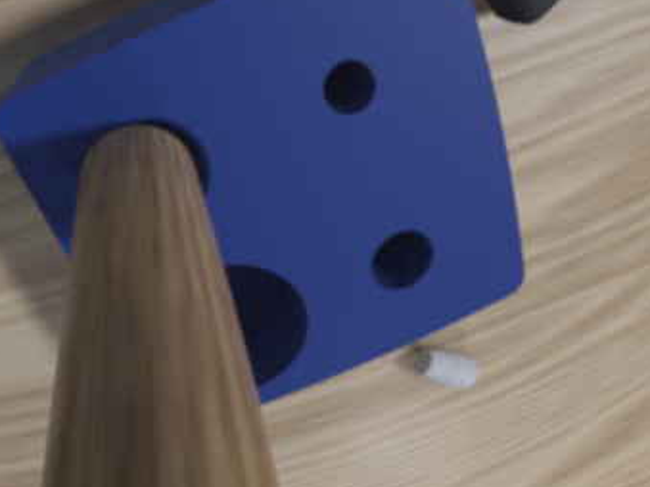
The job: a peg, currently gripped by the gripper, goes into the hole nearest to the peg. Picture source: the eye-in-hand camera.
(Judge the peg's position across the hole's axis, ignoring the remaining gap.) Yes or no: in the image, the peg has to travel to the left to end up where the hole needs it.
No
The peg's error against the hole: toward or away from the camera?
Toward
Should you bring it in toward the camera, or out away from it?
Out away from it
